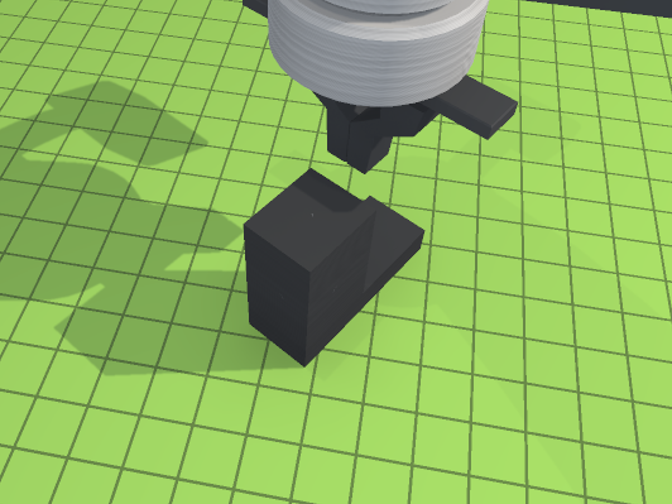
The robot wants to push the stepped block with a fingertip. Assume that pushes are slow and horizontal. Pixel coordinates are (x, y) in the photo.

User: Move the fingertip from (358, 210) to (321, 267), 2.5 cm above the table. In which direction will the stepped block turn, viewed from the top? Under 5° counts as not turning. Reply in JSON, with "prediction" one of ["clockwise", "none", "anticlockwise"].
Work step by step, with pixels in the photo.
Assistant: In the photo, it goes mostly down.
The center of mass is at (320, 267).
The push's line passes through the center of mass.
Pushing down, through the center of mass, slides it with almost no turn.
Answer: {"prediction": "none"}
